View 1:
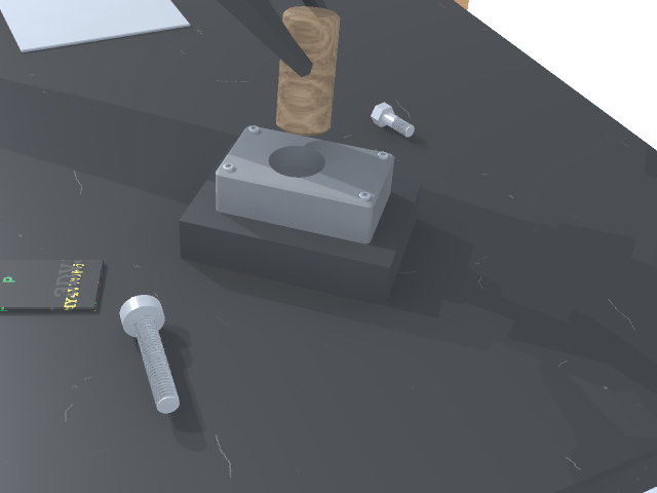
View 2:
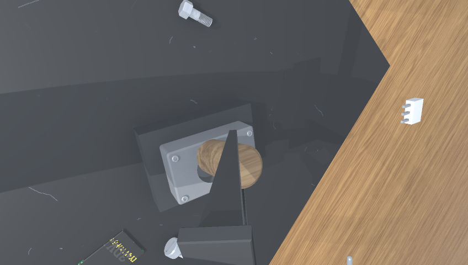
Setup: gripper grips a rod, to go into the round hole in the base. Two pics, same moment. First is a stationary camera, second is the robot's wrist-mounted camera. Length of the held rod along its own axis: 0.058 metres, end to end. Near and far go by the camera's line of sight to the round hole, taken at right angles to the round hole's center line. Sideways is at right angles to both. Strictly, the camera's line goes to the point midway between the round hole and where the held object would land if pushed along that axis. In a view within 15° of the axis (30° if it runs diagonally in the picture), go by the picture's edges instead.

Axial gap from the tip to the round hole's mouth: 10.0 mm
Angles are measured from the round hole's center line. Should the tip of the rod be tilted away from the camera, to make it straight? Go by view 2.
No
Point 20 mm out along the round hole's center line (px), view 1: (298, 126)
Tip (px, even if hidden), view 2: (212, 156)
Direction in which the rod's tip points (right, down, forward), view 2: [-0.41, -0.04, 0.91]
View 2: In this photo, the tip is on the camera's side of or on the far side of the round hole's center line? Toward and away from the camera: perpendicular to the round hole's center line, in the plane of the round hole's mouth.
Camera's side
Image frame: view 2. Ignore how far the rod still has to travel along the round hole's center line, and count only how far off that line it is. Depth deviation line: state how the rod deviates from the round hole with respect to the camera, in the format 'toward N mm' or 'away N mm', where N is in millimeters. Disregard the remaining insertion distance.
toward 13.3 mm
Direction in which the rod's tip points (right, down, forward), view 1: [-0.08, 0.90, 0.42]
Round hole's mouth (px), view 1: (297, 161)
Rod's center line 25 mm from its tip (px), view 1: (306, 79)
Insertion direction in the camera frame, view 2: [-0.48, -0.25, 0.84]
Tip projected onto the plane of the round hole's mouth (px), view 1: (302, 145)
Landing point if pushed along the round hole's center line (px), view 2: (207, 152)
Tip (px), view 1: (302, 128)
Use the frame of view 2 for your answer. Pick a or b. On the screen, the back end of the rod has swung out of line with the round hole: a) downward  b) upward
b
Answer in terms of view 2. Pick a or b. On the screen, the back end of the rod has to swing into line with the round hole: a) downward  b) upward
a
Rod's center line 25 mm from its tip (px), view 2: (224, 160)
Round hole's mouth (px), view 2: (212, 167)
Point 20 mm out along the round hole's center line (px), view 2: (223, 176)
